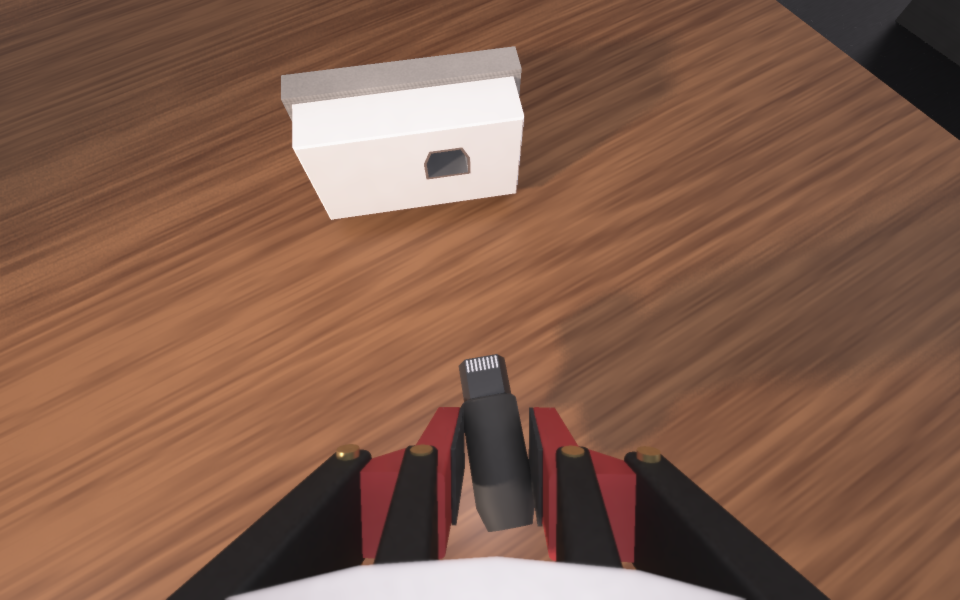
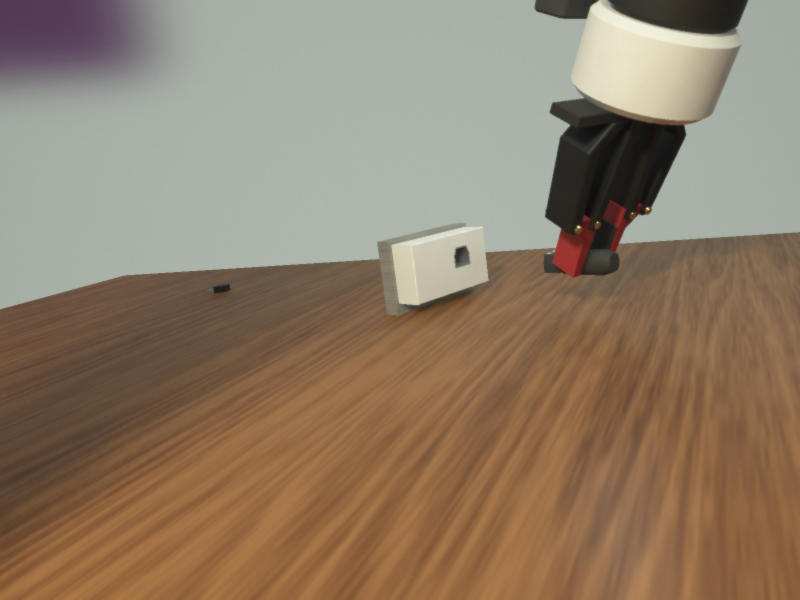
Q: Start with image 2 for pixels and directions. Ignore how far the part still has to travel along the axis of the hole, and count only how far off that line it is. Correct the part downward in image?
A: No
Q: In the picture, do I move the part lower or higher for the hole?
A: Move it higher in the picture.
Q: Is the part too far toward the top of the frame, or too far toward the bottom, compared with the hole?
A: Too far toward the bottom
